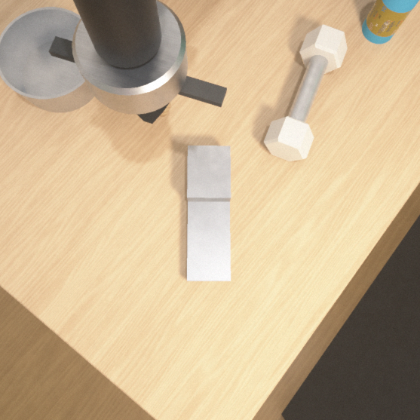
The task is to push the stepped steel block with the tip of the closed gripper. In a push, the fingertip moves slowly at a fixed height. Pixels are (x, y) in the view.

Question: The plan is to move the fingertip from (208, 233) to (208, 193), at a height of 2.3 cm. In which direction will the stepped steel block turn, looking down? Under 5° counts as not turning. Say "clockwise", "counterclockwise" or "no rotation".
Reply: no rotation
